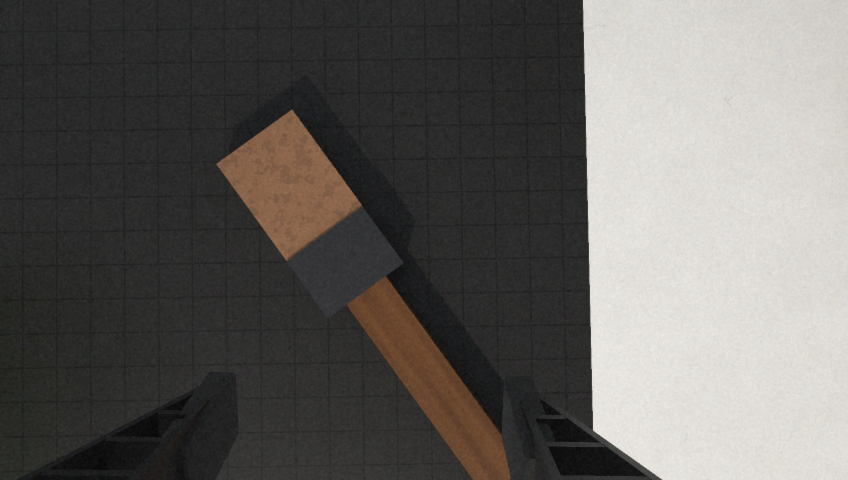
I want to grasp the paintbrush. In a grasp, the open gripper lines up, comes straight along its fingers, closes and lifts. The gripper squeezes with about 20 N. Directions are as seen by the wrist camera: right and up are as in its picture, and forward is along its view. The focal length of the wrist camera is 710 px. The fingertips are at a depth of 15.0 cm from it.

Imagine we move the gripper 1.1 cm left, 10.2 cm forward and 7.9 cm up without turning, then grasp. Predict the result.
The fingers miss it, and close on air.
